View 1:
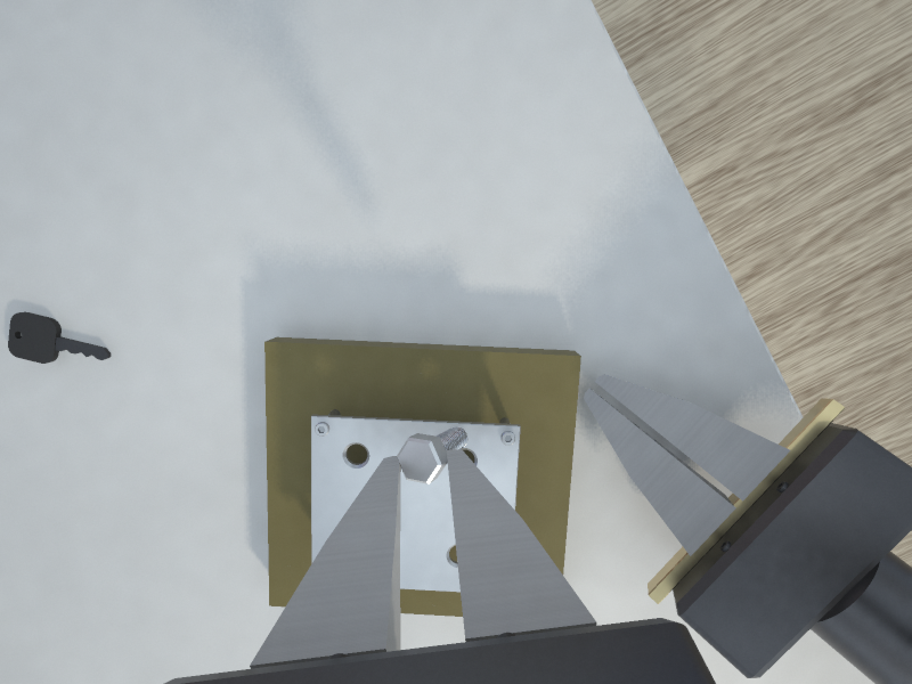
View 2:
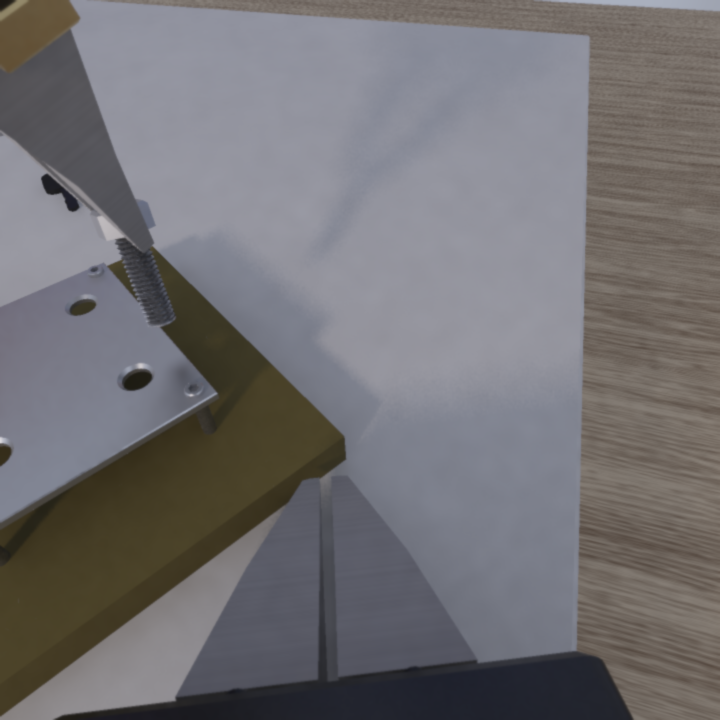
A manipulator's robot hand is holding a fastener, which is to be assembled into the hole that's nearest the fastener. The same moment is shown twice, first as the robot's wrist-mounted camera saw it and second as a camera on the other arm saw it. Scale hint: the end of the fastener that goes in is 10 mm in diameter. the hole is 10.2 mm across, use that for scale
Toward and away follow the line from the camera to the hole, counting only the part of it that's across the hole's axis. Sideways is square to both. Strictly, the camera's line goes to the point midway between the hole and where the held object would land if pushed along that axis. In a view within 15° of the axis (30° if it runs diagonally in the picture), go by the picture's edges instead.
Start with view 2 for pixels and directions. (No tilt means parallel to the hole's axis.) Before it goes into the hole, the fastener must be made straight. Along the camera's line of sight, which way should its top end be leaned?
Toward the camera
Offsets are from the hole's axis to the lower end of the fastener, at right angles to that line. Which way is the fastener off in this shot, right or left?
It's off to the right.
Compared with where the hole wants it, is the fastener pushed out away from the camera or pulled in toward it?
Pushed out
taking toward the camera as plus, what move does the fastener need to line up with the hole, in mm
+5.9 mm
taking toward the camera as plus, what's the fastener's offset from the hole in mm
-5.9 mm
